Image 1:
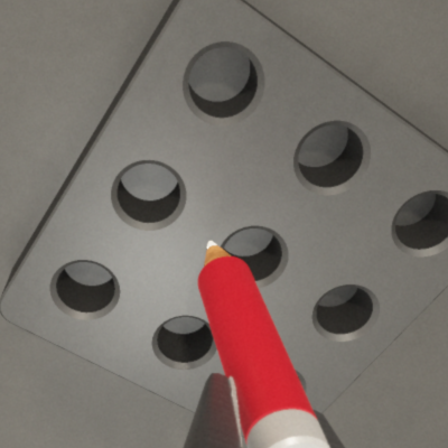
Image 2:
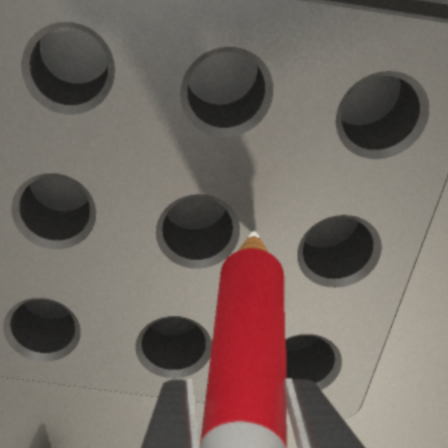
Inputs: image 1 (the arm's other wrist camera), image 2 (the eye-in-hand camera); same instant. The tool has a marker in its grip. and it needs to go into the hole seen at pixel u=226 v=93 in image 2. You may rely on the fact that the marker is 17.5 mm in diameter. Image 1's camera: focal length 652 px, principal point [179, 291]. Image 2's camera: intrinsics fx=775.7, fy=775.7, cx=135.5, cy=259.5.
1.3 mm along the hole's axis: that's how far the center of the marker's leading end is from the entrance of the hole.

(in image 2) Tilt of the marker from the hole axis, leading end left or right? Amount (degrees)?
right, 7 deg

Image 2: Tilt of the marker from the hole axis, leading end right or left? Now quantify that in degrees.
right, 7 deg

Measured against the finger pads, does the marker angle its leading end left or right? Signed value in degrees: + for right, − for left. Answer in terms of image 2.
9

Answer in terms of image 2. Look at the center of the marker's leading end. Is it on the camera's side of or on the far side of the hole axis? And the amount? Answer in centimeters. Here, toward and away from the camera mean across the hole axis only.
far side, 4.4 cm

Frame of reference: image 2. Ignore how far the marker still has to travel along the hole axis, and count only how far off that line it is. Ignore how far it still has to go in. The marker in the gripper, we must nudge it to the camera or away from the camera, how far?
To the camera, 44 mm.
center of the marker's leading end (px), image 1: [210, 243]
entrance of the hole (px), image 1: [185, 343]
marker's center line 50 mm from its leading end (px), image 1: [242, 327]
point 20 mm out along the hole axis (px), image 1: [186, 375]
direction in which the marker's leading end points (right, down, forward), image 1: [-0.14, -0.54, 0.83]
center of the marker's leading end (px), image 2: [254, 234]
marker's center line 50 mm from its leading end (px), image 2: [249, 329]
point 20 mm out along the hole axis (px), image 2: [232, 118]
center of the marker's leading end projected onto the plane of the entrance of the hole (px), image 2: [253, 232]
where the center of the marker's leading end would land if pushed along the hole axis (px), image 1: [210, 241]
